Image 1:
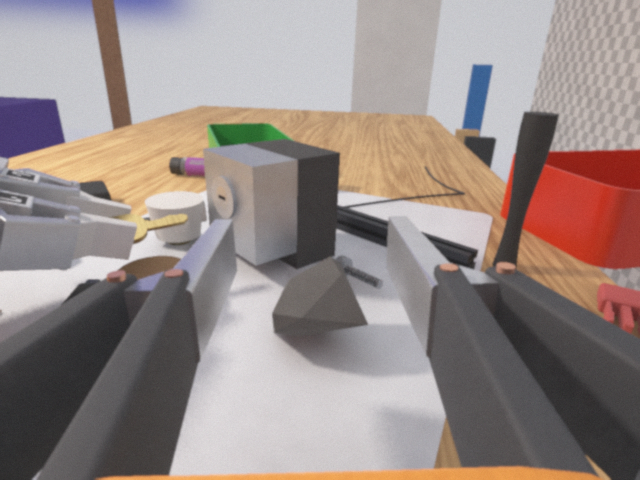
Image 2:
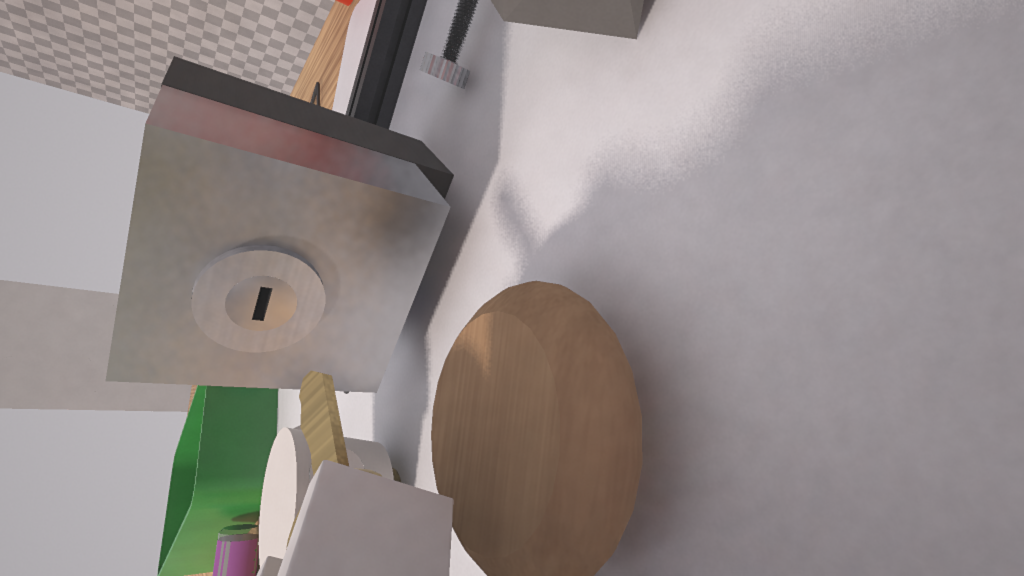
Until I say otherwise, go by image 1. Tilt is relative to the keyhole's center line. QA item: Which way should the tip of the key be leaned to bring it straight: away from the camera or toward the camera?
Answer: The tip should be leaned 12° away from the camera.

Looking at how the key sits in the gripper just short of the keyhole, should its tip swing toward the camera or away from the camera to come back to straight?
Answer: Its tip should swing 12° away from the camera.

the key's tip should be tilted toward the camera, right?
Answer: no

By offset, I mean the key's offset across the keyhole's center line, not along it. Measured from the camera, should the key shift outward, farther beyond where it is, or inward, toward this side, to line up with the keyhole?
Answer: Inward

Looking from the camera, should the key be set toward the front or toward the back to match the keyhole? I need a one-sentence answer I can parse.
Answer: It should be set toward the front.

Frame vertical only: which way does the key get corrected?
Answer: Toward the top

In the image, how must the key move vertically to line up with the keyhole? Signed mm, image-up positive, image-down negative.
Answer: +7 mm

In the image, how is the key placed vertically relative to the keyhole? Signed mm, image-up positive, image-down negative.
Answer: -7 mm
